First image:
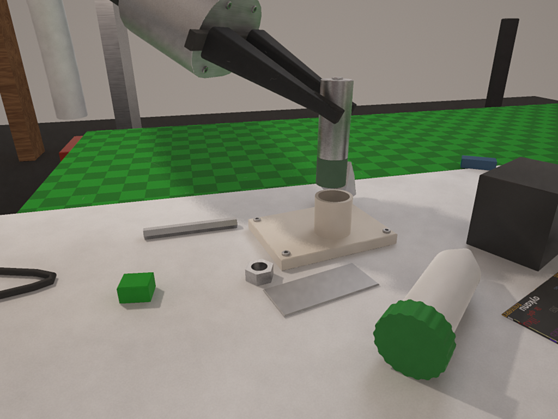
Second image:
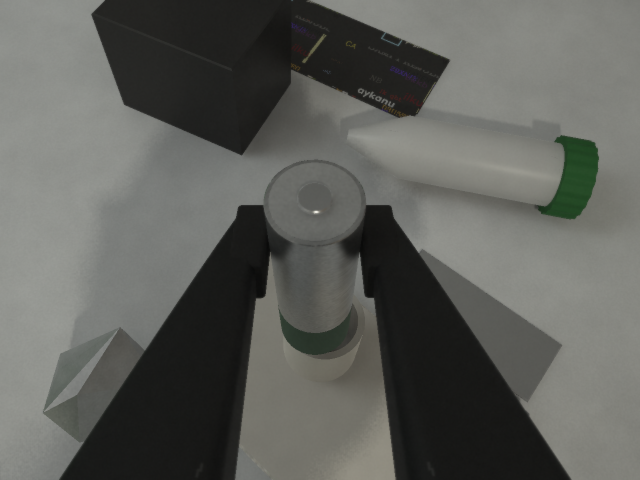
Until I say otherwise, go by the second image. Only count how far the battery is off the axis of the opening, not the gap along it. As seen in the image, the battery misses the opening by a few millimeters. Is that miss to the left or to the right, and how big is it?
To the left, 2.7 mm
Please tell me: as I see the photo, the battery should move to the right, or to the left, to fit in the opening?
To the right
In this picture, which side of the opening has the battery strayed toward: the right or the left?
It has strayed toward the left.
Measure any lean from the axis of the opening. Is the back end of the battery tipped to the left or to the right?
left
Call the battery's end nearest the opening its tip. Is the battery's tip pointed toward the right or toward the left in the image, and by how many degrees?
Toward the right, 2°
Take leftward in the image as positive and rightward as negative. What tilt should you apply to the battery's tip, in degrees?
2°
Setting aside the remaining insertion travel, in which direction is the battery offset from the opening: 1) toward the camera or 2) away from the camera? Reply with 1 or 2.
1
